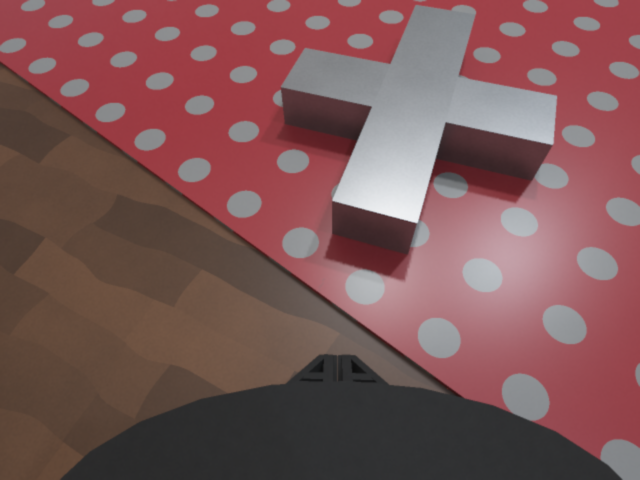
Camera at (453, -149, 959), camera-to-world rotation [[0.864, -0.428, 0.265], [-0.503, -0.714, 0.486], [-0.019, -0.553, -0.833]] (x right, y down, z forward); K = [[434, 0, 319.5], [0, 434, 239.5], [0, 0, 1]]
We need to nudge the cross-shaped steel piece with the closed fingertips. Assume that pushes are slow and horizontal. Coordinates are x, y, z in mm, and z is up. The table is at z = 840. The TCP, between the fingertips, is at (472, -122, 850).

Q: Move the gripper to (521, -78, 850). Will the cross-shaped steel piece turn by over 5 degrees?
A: No

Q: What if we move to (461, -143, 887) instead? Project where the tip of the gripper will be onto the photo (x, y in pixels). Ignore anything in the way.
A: (355, 454)

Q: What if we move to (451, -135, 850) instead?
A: (286, 466)

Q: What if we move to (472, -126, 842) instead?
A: (344, 391)
